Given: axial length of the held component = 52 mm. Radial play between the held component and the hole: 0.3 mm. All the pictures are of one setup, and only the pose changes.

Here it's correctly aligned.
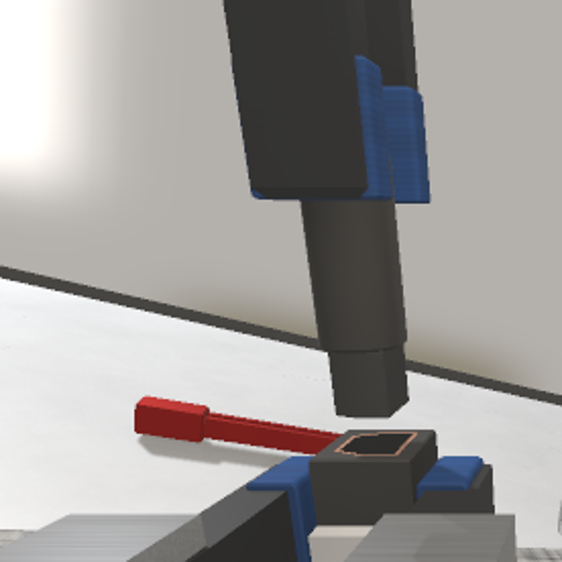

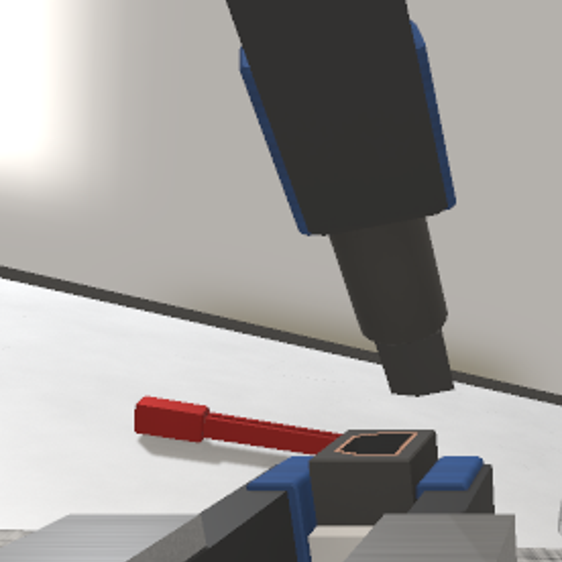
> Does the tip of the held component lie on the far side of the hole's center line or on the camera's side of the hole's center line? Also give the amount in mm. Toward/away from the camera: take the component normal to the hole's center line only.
13.2 mm to the camera's side
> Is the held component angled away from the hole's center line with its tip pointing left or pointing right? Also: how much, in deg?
9° right

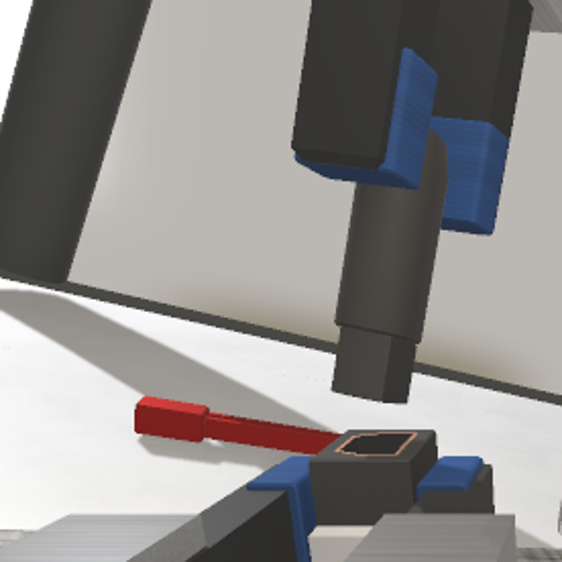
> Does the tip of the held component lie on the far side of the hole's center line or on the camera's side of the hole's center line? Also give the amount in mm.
1.9 mm to the far side
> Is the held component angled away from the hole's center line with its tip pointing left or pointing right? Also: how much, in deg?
15° left

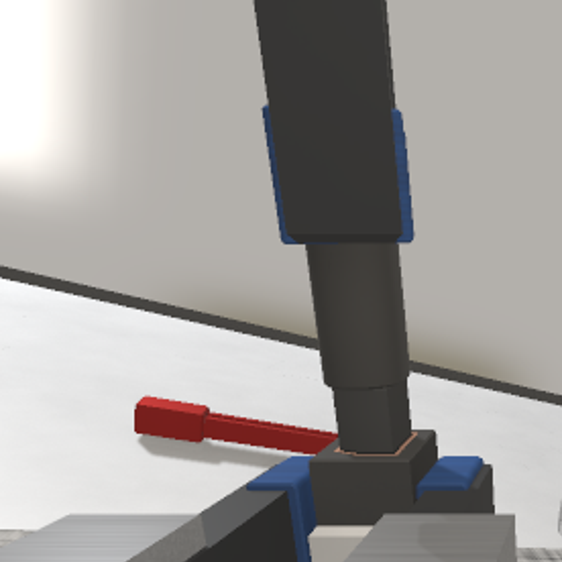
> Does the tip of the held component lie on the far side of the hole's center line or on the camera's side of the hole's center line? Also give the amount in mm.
0.1 mm to the camera's side
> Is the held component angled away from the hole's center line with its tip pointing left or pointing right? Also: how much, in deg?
0°
